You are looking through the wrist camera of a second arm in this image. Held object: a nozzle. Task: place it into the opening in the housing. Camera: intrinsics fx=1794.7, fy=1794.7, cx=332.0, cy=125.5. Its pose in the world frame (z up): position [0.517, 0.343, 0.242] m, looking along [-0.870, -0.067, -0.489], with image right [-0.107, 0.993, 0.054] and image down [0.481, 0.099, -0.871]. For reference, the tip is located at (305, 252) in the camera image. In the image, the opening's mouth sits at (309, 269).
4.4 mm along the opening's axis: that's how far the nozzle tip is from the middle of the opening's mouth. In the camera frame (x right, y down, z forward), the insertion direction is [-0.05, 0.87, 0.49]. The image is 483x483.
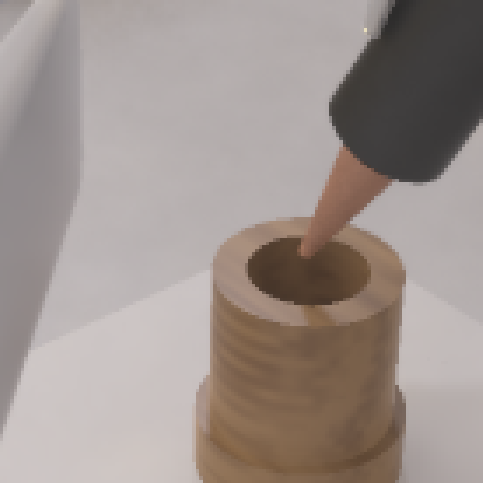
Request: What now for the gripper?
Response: Tilt the nozzle's rear end 24.8° left and 8.6° farther from the camera, pivoting on its tip. Then slide it straight in.
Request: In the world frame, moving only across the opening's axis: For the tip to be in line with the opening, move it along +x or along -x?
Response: -x
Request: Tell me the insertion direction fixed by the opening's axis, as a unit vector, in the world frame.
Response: [0.00, 0.00, -1.00]
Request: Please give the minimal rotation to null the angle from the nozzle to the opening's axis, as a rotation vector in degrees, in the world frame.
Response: [26, -6, 0]
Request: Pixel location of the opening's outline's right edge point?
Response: (371, 272)
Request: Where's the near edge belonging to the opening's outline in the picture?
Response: (307, 305)
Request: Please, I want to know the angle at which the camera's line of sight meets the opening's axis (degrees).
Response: 56.1°
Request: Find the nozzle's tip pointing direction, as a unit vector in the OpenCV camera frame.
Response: [-0.46, 0.69, 0.55]
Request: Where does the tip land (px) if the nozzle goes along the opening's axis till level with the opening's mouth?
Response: (303, 278)
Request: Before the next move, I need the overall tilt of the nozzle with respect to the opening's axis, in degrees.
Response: 26.2°
